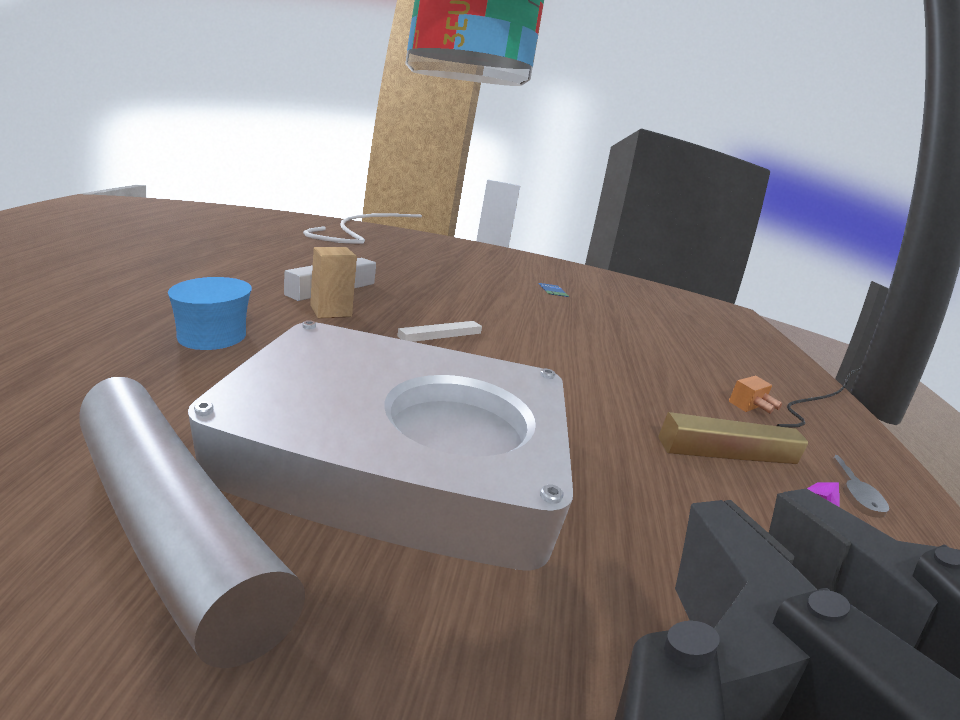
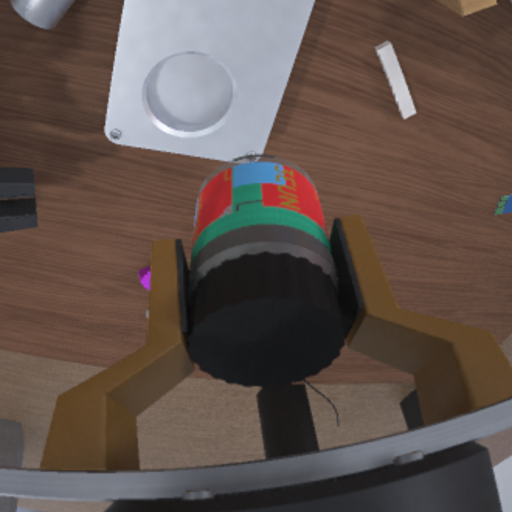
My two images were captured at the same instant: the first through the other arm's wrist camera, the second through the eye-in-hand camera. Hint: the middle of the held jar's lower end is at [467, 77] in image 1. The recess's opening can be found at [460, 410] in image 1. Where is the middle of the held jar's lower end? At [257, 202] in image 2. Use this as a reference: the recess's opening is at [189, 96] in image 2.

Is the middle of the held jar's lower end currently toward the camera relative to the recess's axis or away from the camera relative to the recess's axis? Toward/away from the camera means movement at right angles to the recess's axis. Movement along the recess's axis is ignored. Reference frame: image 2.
Toward
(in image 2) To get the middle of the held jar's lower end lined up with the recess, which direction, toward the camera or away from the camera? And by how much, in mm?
Away, 10 mm
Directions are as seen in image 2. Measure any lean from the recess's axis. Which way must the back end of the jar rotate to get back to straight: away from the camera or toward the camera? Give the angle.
Away from the camera, 2.9°
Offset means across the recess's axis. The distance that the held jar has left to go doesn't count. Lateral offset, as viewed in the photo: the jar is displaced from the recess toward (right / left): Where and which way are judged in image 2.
Right
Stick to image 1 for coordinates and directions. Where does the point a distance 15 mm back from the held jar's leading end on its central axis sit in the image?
[475, 26]
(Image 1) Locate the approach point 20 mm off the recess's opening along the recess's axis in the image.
[472, 347]
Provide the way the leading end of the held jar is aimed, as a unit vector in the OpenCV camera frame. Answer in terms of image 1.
[-0.14, 0.85, 0.50]
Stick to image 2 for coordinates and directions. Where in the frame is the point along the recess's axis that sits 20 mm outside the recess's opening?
[191, 117]
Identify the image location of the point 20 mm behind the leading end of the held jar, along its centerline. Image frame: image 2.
[260, 251]
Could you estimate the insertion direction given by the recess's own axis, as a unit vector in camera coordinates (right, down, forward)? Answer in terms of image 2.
[-0.08, -0.58, 0.81]
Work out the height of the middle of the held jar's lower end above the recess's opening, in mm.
91 mm
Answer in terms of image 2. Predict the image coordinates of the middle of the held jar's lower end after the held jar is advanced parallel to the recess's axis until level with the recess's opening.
[226, 71]
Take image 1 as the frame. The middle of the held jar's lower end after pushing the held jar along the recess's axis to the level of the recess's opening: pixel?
[419, 380]
